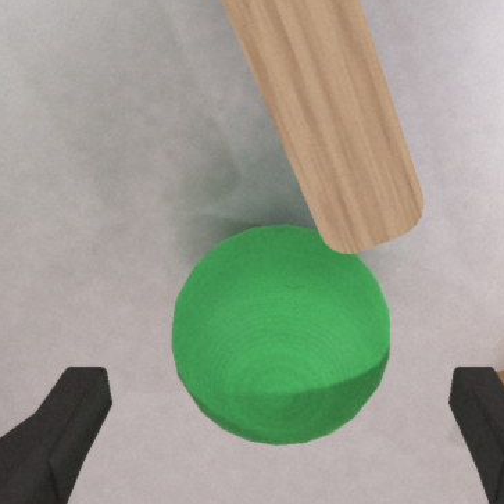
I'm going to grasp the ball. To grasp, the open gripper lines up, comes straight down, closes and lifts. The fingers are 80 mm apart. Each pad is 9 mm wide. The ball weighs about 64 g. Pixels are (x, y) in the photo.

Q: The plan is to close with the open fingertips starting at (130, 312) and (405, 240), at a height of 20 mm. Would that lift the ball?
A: Yes
